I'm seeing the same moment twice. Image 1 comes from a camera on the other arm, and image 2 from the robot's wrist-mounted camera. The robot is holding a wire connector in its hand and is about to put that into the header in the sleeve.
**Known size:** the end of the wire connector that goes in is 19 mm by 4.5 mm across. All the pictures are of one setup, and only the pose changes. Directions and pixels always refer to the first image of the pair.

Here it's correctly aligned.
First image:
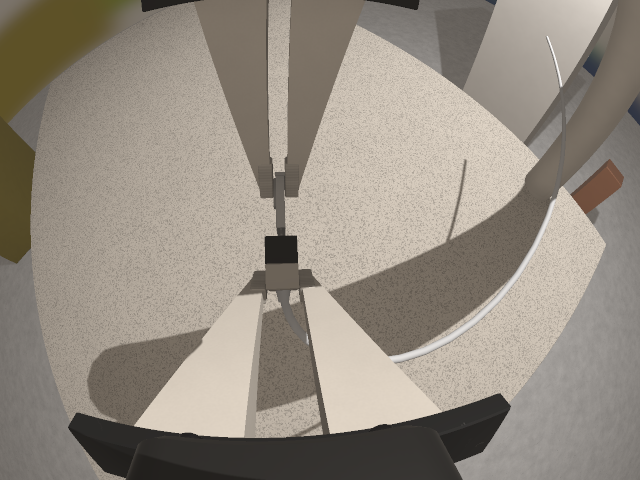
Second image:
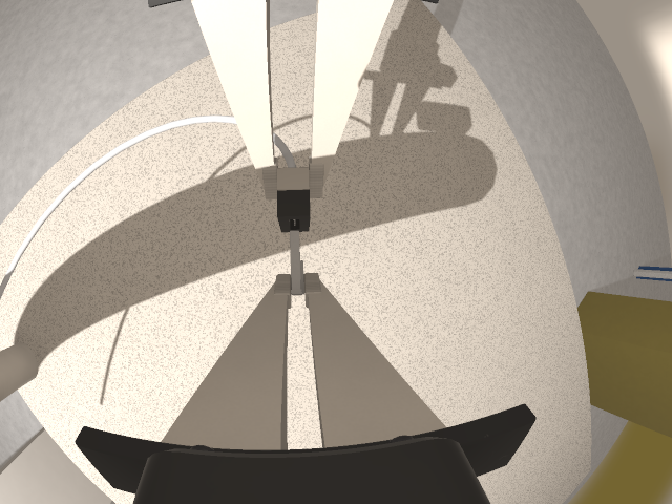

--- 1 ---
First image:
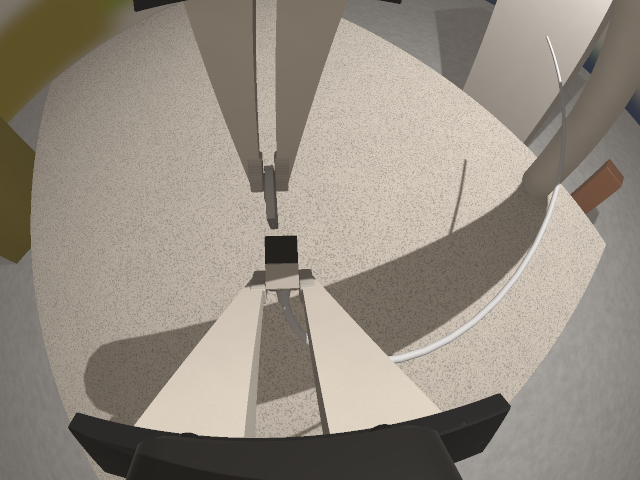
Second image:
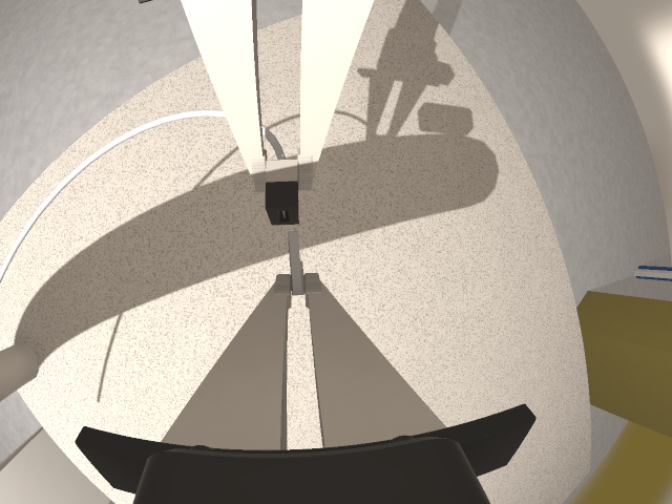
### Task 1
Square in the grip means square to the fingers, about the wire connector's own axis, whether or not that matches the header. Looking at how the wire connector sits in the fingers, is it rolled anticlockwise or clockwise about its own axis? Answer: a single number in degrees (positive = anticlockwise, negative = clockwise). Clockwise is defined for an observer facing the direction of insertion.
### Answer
-3
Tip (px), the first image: (272, 224)
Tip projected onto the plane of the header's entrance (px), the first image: (273, 242)

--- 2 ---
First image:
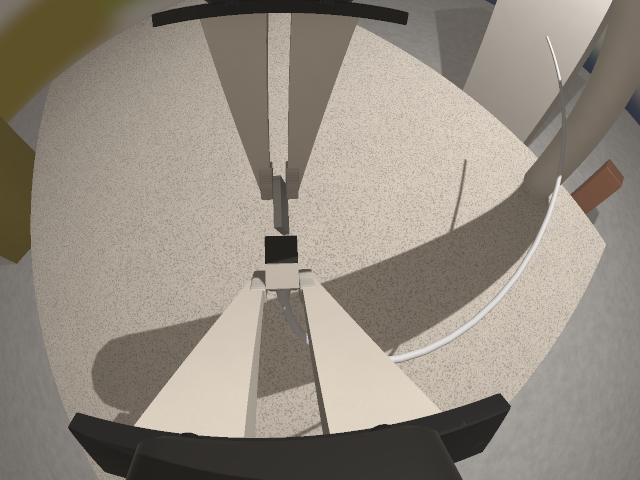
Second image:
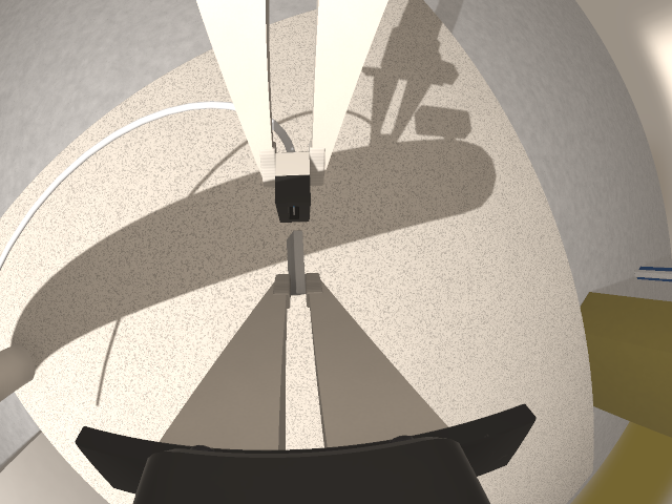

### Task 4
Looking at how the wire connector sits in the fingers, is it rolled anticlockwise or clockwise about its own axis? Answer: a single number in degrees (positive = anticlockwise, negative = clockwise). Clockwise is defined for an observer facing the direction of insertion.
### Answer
-13

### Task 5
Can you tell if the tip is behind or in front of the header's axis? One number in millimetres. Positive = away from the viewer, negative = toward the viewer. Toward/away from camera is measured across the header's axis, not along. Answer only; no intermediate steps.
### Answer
10
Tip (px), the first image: (282, 231)
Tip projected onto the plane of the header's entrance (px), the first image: (282, 245)

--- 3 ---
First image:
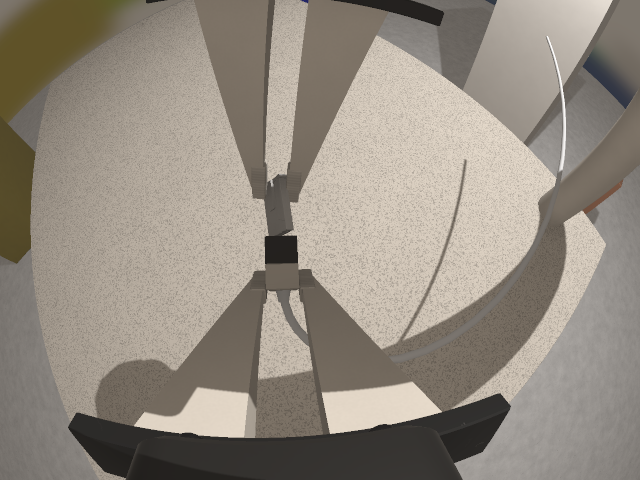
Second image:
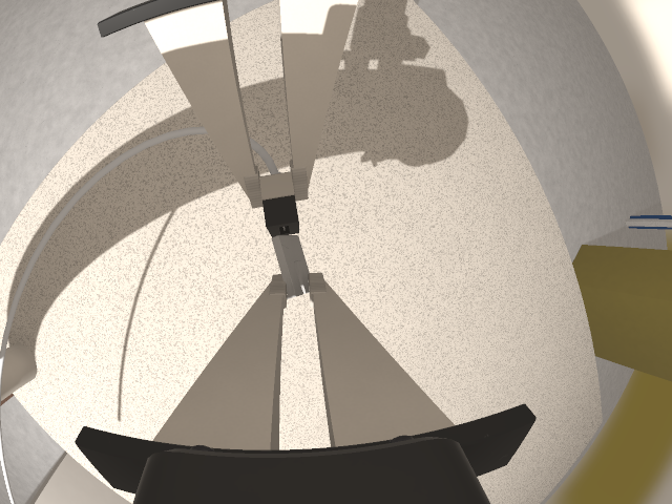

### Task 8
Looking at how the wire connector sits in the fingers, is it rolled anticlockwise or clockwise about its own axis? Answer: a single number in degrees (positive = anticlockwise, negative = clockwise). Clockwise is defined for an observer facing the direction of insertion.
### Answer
31
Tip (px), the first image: (280, 234)
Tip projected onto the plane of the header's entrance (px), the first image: (281, 241)
